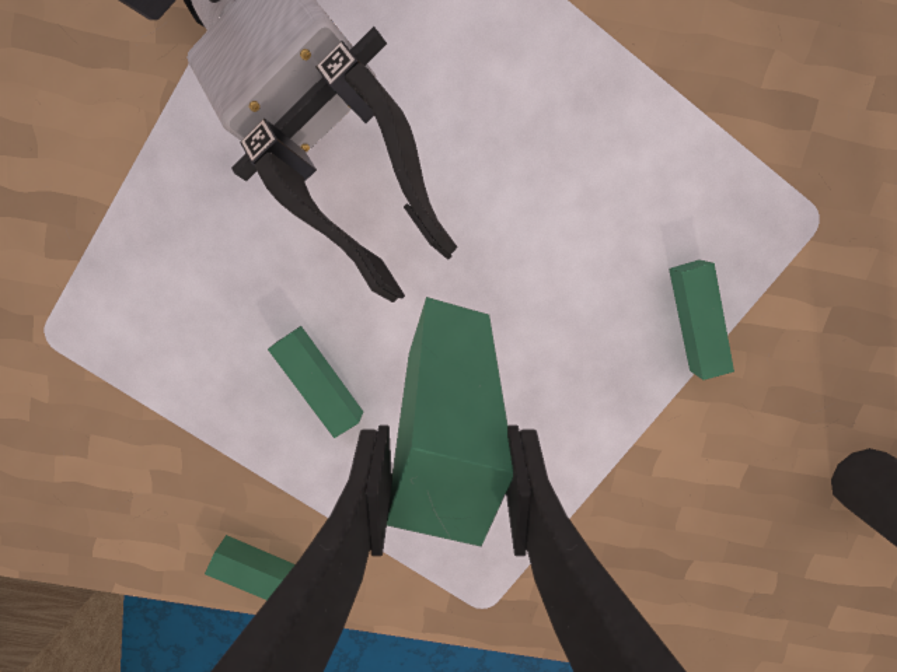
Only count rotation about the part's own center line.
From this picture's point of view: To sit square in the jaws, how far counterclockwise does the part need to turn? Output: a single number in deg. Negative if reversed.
17.0
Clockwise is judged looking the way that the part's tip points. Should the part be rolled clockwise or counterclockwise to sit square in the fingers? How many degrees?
Counterclockwise, 17.0°
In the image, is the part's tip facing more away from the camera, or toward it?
Away
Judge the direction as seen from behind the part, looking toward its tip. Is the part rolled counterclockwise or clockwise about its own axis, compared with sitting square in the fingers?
Clockwise
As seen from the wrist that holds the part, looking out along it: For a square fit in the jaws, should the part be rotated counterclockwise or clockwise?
Counterclockwise
